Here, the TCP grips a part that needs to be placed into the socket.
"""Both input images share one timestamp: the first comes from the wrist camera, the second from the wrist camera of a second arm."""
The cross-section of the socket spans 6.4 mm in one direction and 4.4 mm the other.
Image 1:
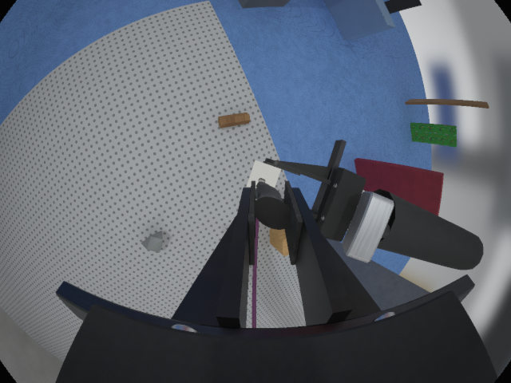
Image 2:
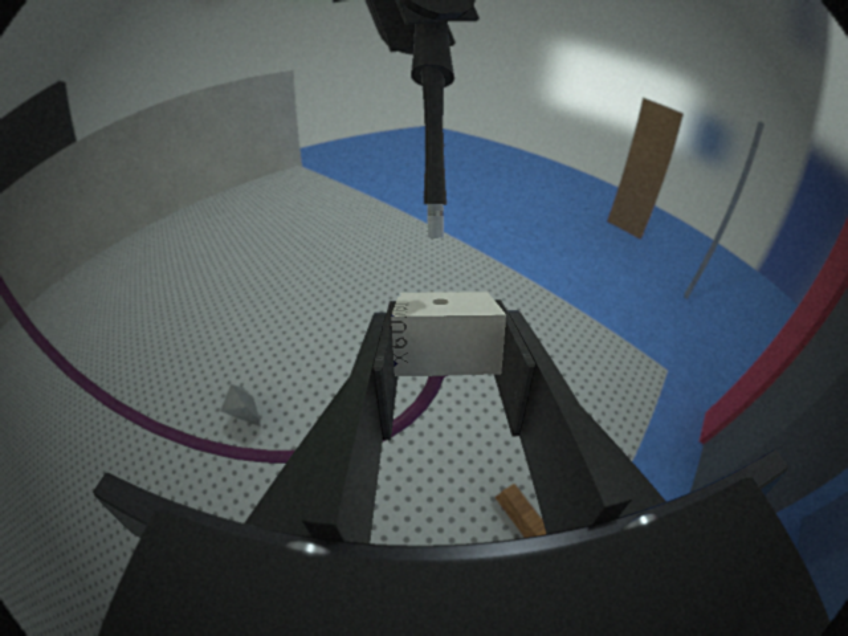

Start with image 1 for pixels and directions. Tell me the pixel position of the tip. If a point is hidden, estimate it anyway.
(265, 185)
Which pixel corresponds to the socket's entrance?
(261, 180)
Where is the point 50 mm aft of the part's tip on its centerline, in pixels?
(269, 198)
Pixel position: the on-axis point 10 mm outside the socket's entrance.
(262, 182)
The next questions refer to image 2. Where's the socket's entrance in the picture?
(440, 301)
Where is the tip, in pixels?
(435, 237)
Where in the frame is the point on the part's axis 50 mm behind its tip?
(432, 56)
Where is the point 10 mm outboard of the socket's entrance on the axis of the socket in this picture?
(440, 265)
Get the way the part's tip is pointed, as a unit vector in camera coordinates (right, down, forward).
[0.02, 0.95, 0.31]
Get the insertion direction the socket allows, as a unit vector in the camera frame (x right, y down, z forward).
[0.02, 0.95, 0.31]
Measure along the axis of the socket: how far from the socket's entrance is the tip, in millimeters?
17.7 mm
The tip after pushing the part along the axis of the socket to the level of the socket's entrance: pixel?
(436, 304)
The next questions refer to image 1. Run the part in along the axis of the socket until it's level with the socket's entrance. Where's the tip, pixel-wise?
(264, 183)
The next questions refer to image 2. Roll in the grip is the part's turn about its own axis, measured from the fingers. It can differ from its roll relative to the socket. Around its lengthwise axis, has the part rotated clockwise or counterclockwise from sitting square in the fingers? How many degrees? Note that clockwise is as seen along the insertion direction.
Unclear from this view: somewhere between 35° clockwise and 7° clockwise. A closer look or another angle would help.
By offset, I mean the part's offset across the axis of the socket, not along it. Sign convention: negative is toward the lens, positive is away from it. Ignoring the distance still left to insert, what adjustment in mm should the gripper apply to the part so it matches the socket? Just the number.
3.3
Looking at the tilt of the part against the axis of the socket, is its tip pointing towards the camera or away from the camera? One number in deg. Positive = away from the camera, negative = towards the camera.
0
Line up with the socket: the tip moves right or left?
right
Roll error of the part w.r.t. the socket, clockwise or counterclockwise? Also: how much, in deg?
Can't tell exactly from this view: probably between 20° clockwise and 8° counterclockwise. A closer look or another angle would help.
